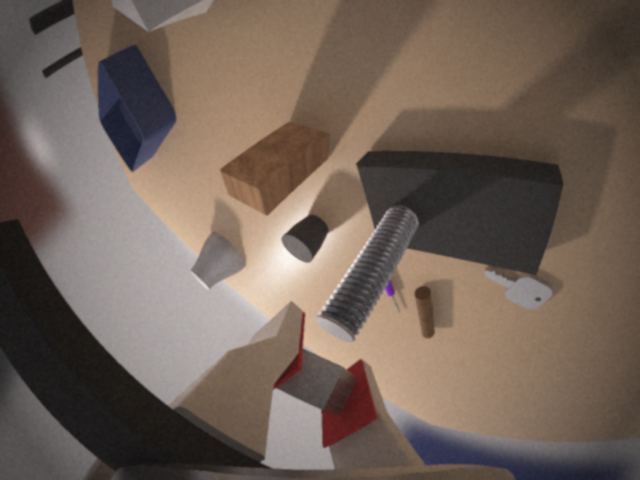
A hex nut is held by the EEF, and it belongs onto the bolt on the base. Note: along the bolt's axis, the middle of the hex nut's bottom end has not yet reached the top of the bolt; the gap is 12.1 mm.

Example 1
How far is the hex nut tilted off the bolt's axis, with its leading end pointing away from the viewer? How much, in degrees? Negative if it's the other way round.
-1.2
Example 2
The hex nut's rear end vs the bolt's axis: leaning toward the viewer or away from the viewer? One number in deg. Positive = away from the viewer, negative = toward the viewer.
1.2
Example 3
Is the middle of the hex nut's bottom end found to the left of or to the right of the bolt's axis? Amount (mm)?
Right, 0.6 mm
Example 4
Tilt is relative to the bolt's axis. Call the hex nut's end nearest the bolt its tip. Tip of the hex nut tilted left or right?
Left
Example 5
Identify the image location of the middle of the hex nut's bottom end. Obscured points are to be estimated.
[316, 359]
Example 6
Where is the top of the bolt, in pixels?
[334, 330]
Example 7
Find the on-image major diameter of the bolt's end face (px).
42 px
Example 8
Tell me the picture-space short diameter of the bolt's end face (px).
11 px
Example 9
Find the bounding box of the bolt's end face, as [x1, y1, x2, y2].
[316, 317, 352, 342]
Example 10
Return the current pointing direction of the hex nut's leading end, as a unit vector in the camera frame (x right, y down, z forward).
[0.43, -0.75, 0.51]
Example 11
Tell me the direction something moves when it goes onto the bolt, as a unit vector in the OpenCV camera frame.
[0.55, -0.67, 0.50]
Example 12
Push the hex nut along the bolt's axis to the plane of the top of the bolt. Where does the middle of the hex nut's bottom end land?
[335, 330]
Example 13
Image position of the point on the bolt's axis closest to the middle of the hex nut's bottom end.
[314, 359]
